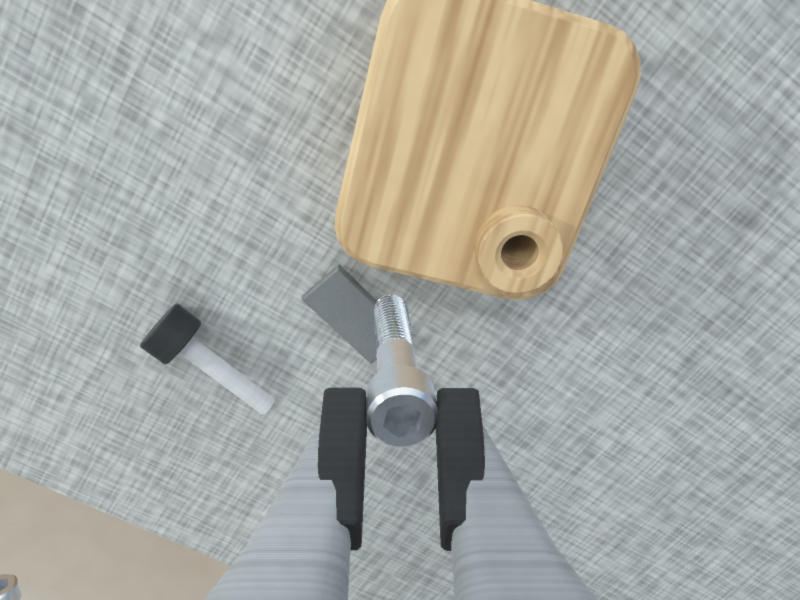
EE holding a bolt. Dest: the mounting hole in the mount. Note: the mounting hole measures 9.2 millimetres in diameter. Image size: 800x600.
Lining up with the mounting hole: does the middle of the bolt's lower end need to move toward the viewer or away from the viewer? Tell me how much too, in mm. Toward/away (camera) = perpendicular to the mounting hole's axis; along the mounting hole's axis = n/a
0 mm
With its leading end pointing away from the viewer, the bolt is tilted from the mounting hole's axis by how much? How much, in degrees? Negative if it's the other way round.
-1
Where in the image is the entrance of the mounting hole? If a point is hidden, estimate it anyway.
(521, 255)
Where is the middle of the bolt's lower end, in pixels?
(390, 309)
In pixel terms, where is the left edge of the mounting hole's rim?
(502, 260)
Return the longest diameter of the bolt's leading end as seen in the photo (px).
33
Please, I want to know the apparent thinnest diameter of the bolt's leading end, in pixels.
29
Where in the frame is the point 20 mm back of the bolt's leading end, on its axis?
(395, 353)
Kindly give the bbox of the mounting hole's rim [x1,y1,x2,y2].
[502, 237, 540, 272]
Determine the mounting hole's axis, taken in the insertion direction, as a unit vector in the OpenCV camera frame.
[-0.02, -0.43, 0.90]
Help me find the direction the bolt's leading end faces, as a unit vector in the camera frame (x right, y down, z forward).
[-0.06, -0.43, 0.90]
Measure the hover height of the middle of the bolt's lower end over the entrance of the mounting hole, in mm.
11
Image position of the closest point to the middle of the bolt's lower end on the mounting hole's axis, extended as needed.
(530, 273)
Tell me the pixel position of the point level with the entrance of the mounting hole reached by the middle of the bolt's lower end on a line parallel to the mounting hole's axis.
(390, 289)
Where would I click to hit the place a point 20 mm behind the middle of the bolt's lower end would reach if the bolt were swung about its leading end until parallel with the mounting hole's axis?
(391, 353)
